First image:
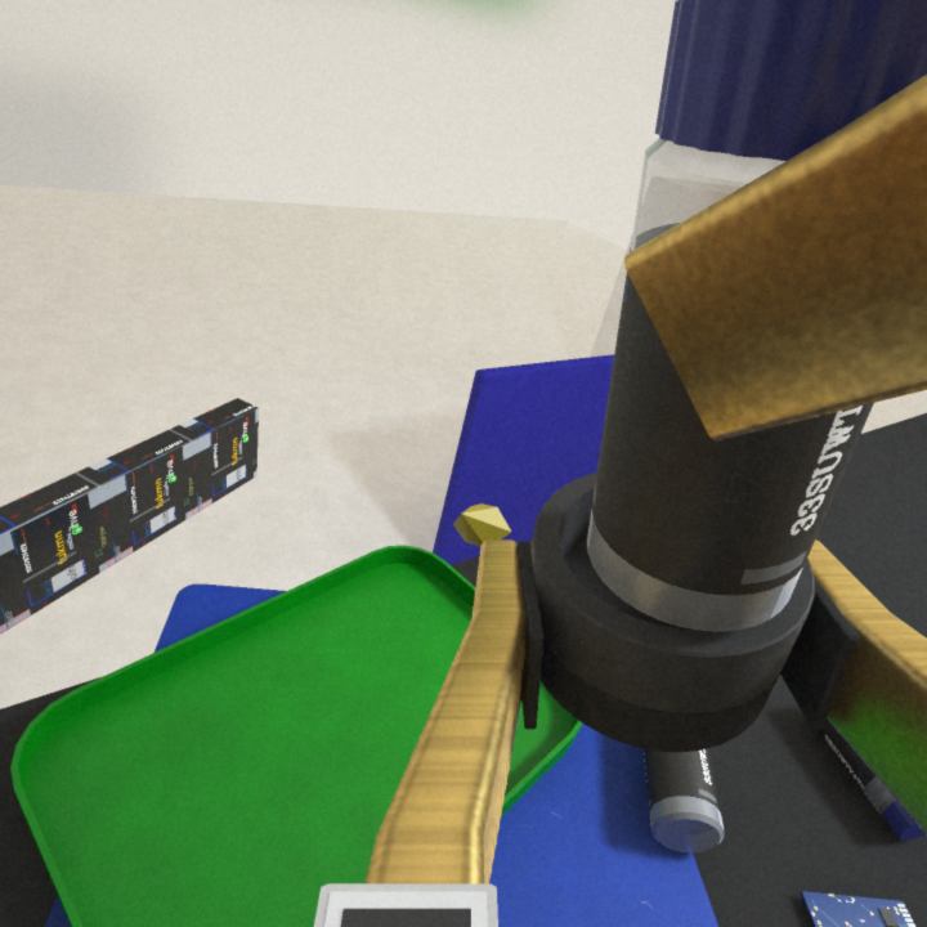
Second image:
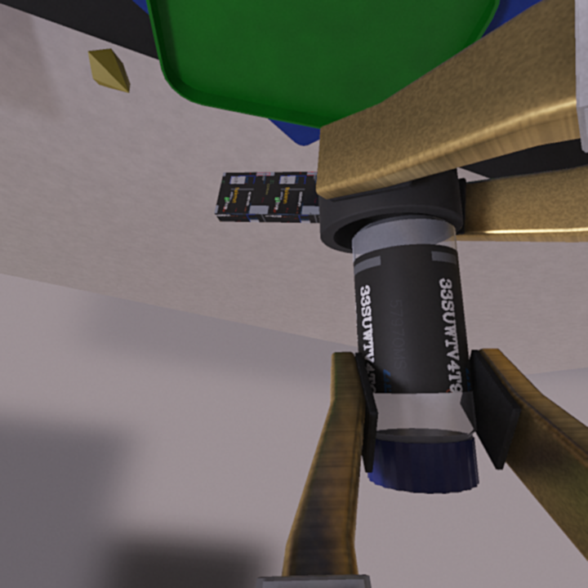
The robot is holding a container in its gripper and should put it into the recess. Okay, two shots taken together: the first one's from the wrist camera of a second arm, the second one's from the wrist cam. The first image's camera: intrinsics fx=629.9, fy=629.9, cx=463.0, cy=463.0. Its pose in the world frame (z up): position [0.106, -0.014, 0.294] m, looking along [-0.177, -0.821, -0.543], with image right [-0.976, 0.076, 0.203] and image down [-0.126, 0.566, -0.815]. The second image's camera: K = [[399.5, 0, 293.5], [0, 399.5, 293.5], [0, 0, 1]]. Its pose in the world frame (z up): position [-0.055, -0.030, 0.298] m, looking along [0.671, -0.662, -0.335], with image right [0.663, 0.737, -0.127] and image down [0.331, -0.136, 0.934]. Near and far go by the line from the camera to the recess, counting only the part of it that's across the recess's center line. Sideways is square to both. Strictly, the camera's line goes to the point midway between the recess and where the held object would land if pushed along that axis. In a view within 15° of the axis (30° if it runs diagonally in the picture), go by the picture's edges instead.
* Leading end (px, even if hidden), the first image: [684, 562]
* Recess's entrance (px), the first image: [668, 544]
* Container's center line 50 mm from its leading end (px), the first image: [767, 259]
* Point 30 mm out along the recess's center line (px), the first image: [707, 391]
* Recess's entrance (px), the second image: [389, 234]
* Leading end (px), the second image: [401, 231]
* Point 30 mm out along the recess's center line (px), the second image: [395, 323]
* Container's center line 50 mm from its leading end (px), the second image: [414, 389]
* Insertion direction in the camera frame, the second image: [-0.02, -0.98, 0.20]
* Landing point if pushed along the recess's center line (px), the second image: [401, 230]
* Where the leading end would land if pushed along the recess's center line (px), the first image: [683, 564]
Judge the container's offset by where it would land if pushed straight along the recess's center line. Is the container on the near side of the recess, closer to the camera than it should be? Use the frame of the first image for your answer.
Yes
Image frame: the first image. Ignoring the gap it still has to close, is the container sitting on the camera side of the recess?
Yes
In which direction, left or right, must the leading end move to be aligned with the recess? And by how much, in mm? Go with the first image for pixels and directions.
Left, 3.2 mm
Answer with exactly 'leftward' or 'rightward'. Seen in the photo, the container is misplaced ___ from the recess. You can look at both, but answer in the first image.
rightward
